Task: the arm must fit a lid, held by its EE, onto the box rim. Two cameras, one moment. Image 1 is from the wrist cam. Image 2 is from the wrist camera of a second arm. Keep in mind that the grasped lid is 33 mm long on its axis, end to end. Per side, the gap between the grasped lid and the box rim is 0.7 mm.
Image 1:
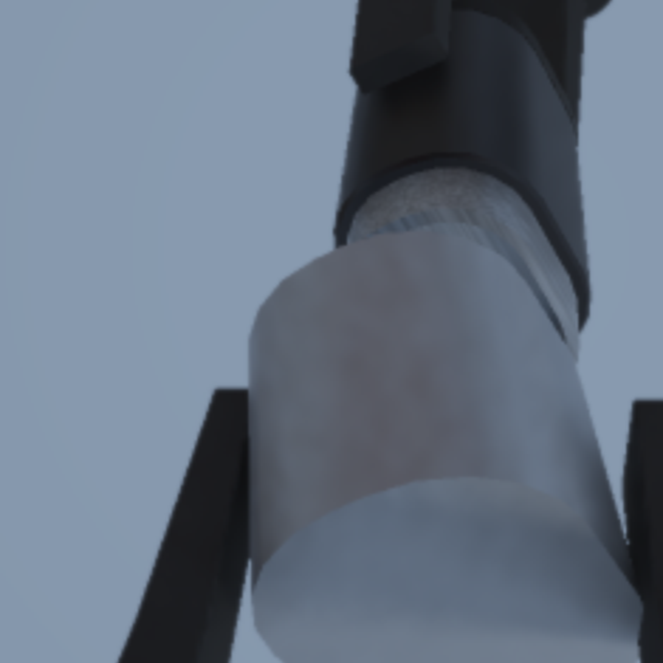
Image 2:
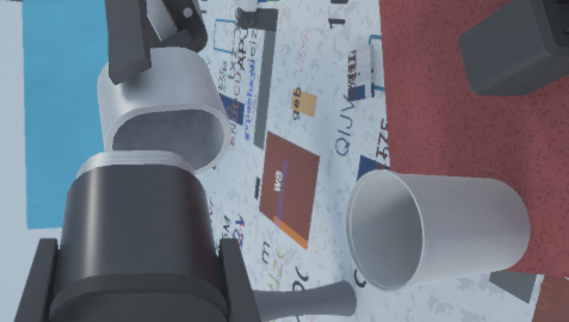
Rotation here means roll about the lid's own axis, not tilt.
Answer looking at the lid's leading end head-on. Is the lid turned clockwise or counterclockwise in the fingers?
Clockwise

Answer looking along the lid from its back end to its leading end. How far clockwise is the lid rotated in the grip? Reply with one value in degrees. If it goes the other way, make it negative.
-27

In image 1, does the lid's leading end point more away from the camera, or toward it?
Away

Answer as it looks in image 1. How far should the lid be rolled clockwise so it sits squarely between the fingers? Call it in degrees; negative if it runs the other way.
+27

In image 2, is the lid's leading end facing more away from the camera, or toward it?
Toward

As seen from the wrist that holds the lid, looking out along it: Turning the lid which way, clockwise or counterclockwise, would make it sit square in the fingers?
Clockwise
